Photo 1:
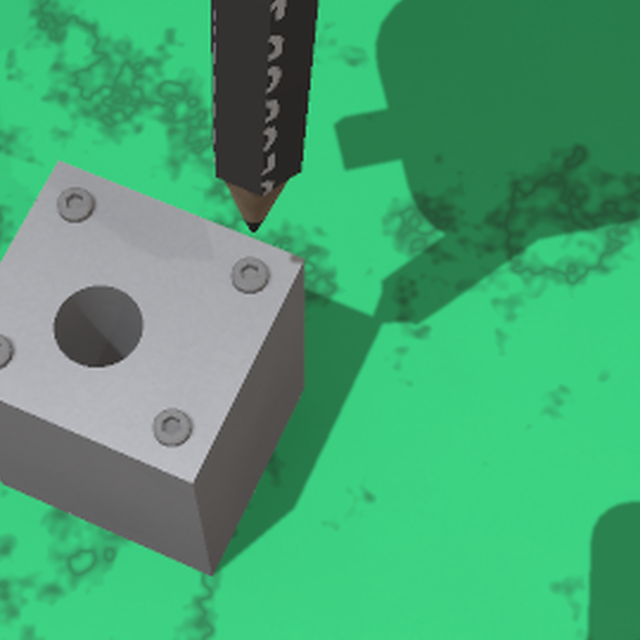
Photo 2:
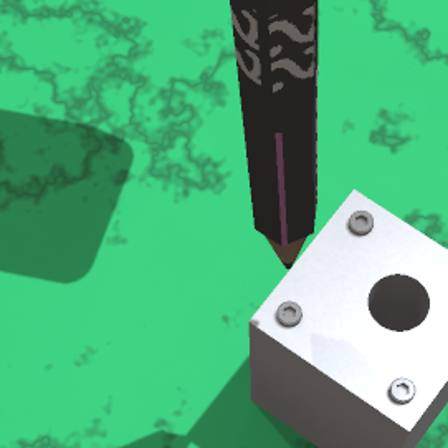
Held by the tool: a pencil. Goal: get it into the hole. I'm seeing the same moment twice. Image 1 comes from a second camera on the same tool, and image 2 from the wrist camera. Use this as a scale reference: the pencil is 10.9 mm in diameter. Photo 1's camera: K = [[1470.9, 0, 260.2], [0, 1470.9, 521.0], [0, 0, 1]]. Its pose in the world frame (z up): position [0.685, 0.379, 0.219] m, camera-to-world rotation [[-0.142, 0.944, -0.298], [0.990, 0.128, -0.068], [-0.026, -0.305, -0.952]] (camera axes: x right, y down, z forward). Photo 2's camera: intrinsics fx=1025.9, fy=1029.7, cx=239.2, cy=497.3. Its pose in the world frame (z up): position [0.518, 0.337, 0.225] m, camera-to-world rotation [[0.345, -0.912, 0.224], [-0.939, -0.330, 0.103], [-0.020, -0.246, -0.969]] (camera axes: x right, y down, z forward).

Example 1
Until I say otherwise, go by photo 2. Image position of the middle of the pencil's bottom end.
[288, 266]

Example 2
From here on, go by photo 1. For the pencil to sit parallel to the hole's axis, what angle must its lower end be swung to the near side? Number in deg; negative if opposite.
1

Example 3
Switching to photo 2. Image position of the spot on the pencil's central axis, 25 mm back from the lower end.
[284, 187]

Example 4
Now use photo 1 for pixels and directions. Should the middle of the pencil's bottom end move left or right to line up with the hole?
Left

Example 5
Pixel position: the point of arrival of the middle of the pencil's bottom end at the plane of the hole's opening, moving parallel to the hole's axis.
[257, 289]

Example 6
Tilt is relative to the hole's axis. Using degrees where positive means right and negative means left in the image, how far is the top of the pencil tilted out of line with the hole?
3°

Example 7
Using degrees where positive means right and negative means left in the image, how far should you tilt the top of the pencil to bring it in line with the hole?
-3°

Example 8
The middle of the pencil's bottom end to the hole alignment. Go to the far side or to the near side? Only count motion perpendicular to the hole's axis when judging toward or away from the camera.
Near side

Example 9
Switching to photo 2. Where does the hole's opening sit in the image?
[398, 302]

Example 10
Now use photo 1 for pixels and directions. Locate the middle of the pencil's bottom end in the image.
[253, 228]

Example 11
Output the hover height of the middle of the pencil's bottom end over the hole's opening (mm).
16

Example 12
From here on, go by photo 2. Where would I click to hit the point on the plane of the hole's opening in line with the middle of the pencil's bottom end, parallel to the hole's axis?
[286, 306]

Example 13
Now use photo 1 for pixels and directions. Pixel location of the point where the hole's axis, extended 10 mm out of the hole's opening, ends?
[87, 291]

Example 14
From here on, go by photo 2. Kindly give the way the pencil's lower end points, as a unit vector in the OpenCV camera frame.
[0.07, 0.26, 0.96]

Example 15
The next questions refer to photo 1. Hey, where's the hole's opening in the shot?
[98, 326]

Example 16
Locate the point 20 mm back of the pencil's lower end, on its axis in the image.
[257, 137]

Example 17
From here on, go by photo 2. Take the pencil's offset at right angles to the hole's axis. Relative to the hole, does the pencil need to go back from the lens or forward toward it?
Back from the lens, 5 mm.
